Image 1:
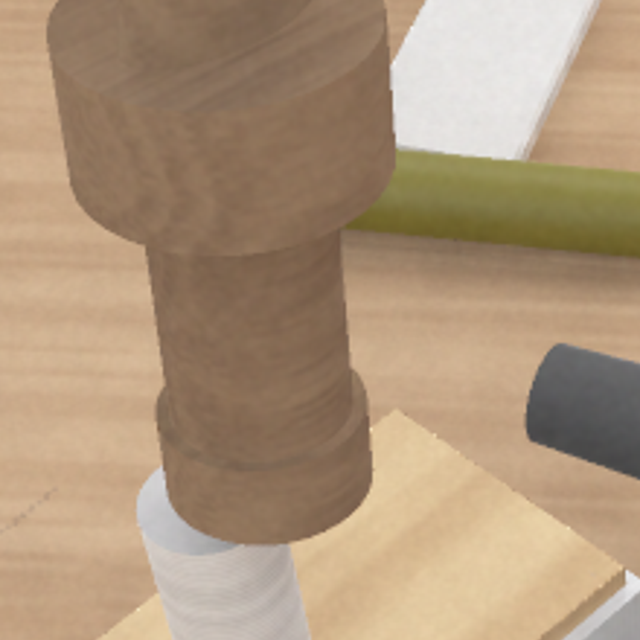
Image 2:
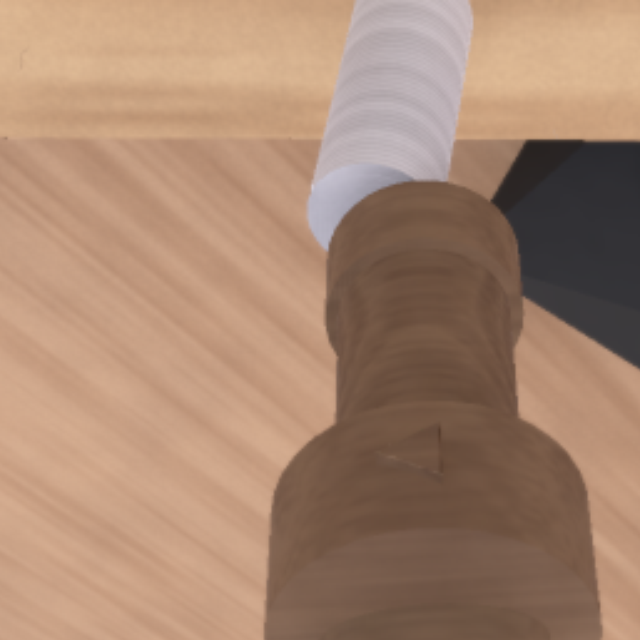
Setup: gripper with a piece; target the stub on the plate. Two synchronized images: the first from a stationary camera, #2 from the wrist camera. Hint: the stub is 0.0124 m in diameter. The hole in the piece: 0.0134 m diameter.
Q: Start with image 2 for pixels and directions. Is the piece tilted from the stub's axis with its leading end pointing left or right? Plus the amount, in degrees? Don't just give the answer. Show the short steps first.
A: Leading end at (422, 261)
30 mm back along its center line: (428, 494)
If it were straight, that would be at (379, 510)
The difference has a component of 44.6 px right
At about 12.09 px/mm, that's 44.6 / 12.09 = 3.7 mm
Its tail end leans asin(3.7 / 30) = 7° that way, so its leading end points left
Final answer: 7° left
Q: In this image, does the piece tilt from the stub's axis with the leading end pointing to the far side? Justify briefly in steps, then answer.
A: Leading end at (422, 261)
30 mm back along its center line: (428, 494)
If it were straight, that would be at (379, 510)
The difference has a component of 21.8 px to the near side
At about 7.72 px/mm, that's 21.8 / 7.72 = 2.8 mm
Its tail end leans asin(2.8 / 30) = 5° that way, so its leading end points to the far side
Final answer: yes
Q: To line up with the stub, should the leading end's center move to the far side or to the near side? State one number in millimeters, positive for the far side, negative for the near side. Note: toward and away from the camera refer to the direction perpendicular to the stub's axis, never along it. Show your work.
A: Image 2: leading end at (422, 261), stub at (372, 219)
Image 1: leading end at (270, 480), stub at (206, 501)
Let g be the gap along the axis, d the offset away from image 2's camera, and s the offset to the right in image 2
s ≈ 5.3 mm
In image 2 it looks 2.7 mm out along the axis: 0.66 g + 0.75 d - 0.02 s = 2.7
In image 1 it looks 0.4 mm out along the axis: 0.68 g - 0.7 d + 0.22 s = 0.4
Solving: g = 1.4 mm, d = 2.5 mm
Final answer: -2.5
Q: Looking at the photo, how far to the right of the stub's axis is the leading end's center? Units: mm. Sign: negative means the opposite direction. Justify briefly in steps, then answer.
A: Leading end at (422, 261), stub at (372, 219)
Gap along the axis ≈ 1.5 mm
Pushed straight on, it lands at (424, 250)
Its miss has a component of 56.5 px right
Scale that way ≈ 10.73 px/mm
Offset = 56.5 / 10.73 = 5.3 mm
Final answer: +5.3
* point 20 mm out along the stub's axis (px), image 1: (165, 340)
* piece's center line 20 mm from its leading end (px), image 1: (248, 293)
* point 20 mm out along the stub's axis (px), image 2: (341, 377)
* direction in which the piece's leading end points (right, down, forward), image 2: [0.00, -0.81, 0.58]
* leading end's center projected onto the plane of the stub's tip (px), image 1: (272, 491)
